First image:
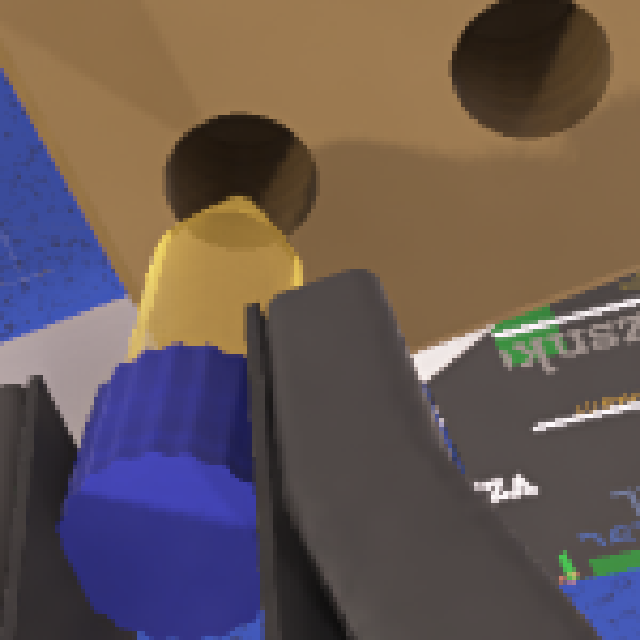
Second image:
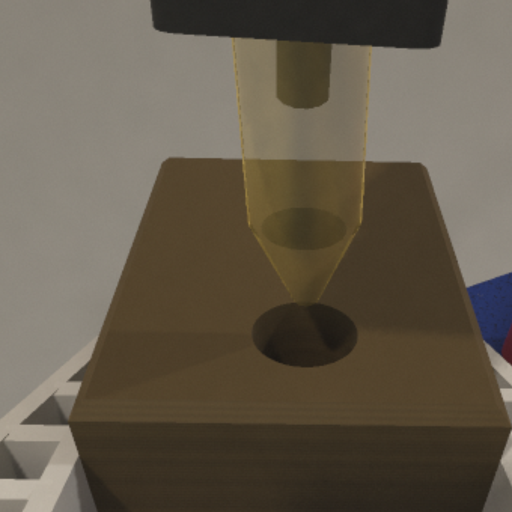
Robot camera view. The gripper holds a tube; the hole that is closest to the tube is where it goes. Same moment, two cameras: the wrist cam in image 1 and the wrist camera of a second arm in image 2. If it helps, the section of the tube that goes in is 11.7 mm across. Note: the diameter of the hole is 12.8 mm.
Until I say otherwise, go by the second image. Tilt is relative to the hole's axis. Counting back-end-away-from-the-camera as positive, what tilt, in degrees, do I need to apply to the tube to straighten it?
4.1 degrees

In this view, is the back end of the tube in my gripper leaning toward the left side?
Yes

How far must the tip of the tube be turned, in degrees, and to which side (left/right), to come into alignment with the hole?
2.1 degrees, left
